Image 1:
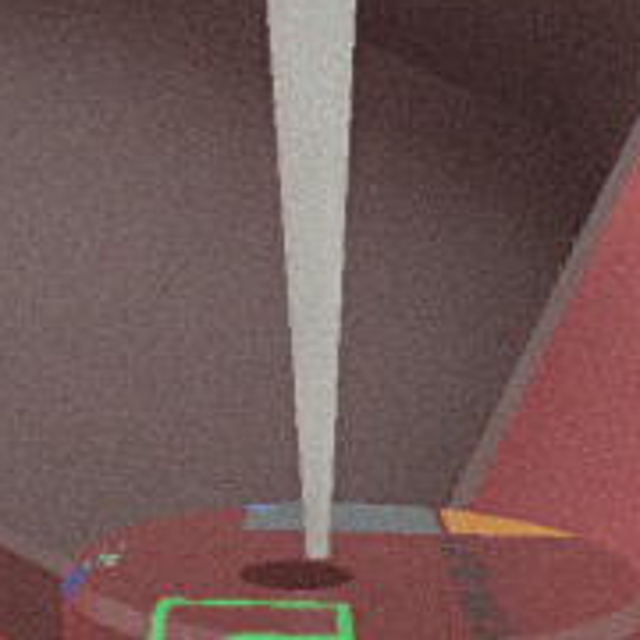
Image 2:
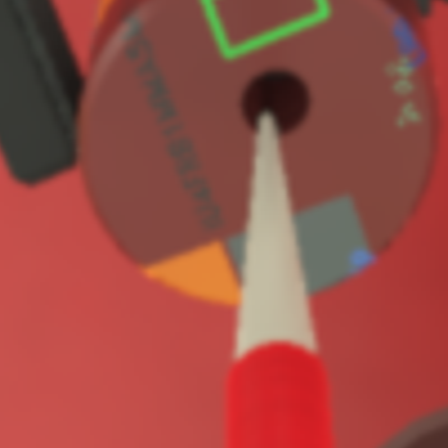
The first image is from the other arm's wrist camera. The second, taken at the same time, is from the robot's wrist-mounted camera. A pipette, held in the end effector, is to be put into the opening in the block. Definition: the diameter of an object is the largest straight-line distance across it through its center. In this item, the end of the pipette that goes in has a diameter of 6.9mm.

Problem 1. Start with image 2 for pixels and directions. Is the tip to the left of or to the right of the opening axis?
left

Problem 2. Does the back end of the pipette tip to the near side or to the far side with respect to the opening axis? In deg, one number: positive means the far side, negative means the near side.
-6

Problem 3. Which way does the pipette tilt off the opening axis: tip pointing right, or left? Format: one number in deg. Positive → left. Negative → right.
1

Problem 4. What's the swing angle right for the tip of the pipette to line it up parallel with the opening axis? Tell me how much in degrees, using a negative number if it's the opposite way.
1
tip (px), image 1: (317, 555)
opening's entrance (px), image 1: (296, 574)
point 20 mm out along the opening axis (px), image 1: (307, 234)
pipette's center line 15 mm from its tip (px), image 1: (314, 309)
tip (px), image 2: (266, 121)
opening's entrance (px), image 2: (275, 103)
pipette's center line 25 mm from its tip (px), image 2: (270, 225)
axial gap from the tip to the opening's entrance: 1.1 mm
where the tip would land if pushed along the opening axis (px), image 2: (266, 116)
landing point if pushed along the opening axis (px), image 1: (317, 571)

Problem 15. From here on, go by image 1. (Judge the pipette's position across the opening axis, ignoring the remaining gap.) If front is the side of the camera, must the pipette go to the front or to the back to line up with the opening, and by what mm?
To the front, 1.0 mm.

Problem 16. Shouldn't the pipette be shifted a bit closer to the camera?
Yes
